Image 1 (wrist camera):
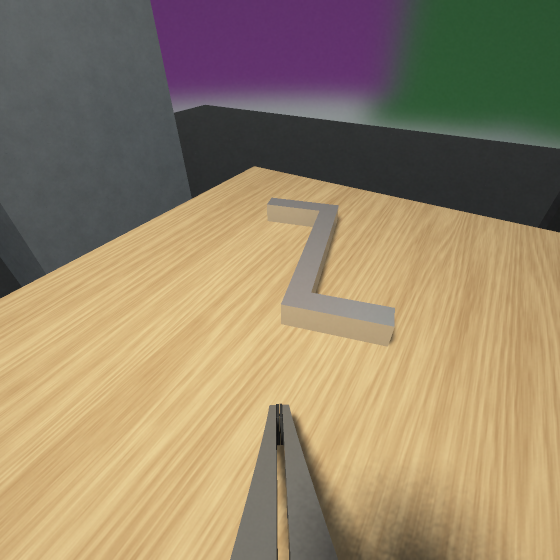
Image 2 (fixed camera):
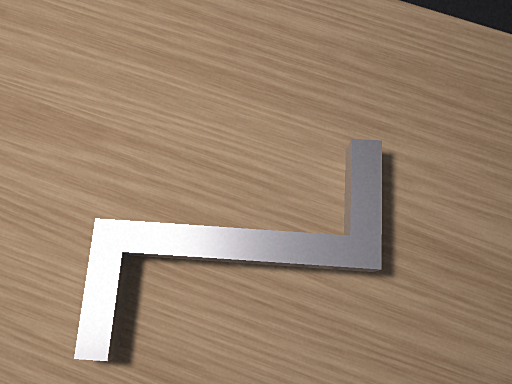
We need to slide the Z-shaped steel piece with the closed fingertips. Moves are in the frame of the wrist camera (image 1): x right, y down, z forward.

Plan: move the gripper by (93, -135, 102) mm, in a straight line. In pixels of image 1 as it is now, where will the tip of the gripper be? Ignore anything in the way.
(395, 191)

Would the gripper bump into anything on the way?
No.
